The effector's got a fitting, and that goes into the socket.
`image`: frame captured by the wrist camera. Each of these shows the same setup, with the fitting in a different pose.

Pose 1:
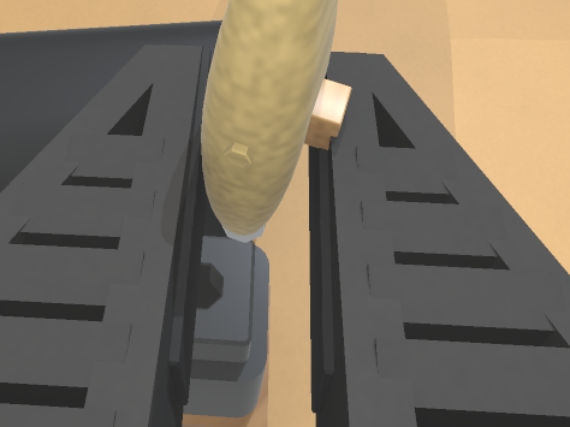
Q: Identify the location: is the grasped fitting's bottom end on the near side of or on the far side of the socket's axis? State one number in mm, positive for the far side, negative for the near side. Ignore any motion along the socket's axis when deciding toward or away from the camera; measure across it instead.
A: 0

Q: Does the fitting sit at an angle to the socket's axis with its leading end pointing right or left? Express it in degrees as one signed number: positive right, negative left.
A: -2.3

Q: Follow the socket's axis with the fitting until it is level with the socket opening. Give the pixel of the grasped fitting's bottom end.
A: (236, 289)

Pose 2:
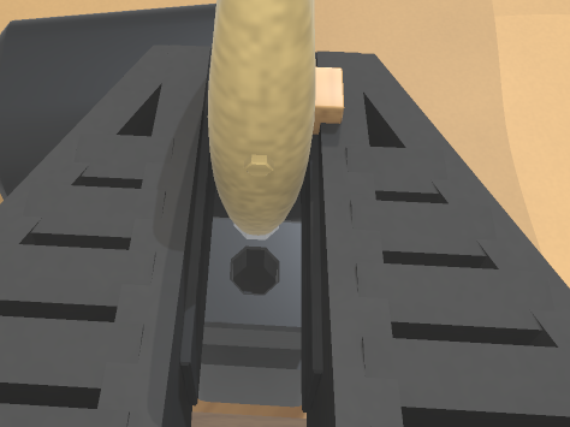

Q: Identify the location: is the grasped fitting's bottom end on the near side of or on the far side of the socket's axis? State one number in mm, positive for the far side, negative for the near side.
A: 0

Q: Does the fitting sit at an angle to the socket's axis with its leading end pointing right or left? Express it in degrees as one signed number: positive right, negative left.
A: 0.0

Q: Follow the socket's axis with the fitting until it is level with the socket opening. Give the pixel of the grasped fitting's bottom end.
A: (254, 270)

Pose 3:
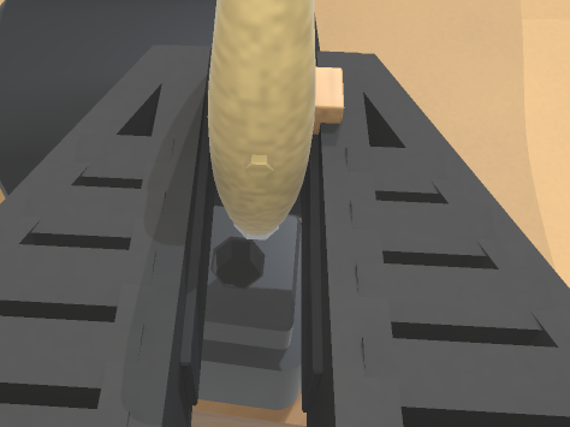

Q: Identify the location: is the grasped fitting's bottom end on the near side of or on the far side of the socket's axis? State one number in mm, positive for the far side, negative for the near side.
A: +1

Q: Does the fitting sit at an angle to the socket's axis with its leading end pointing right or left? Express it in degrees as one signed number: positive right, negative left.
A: 0.0

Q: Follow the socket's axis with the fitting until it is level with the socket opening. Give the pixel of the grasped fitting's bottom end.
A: (255, 252)

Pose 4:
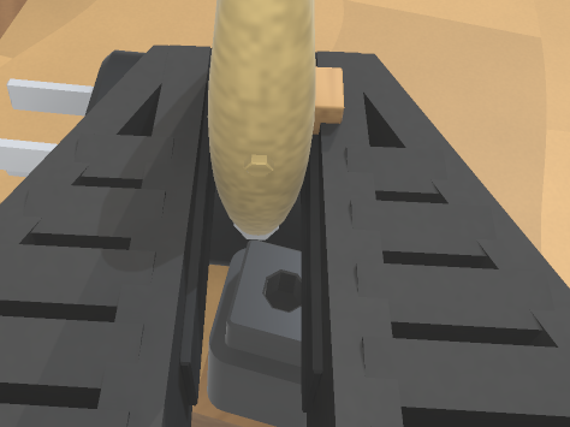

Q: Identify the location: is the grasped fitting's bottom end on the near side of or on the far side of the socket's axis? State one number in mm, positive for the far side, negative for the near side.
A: -6

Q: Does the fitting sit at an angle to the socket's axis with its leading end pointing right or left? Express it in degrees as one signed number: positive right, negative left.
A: +1.5

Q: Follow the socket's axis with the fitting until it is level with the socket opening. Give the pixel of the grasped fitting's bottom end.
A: (243, 334)

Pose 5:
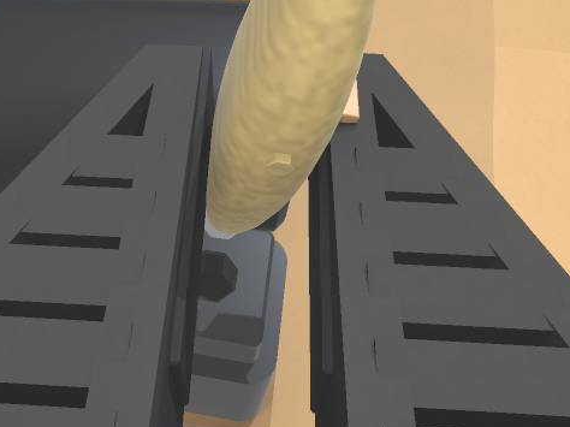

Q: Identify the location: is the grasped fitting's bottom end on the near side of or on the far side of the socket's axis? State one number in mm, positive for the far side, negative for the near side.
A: +1

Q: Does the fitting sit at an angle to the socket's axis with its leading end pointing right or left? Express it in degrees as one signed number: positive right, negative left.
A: -8.7

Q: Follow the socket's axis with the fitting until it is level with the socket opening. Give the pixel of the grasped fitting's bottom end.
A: (215, 262)

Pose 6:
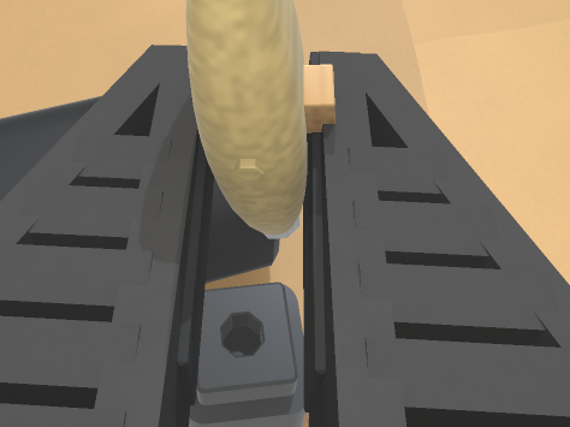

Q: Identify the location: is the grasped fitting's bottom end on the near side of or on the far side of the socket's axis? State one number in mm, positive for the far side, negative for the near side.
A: +2

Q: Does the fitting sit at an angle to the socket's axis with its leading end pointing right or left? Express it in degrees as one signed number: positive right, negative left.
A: +7.1

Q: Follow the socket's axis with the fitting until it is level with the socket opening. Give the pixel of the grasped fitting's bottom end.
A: (269, 318)

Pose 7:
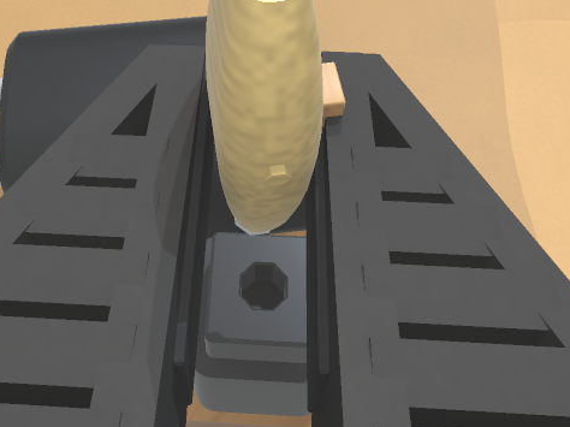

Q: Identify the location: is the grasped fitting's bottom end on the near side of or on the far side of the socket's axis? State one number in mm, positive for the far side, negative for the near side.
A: +2

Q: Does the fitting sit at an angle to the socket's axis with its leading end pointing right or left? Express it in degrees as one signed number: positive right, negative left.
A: -0.1

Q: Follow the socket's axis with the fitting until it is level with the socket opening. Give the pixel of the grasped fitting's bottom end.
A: (253, 270)

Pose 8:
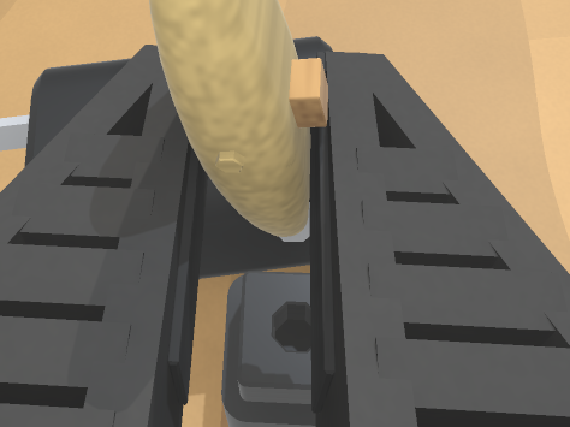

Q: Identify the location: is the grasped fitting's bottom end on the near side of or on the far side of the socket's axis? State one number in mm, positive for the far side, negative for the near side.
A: +4

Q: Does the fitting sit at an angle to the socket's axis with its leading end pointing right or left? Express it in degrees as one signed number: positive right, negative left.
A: +11.0

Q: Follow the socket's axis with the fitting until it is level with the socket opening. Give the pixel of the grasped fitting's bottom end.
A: (295, 288)
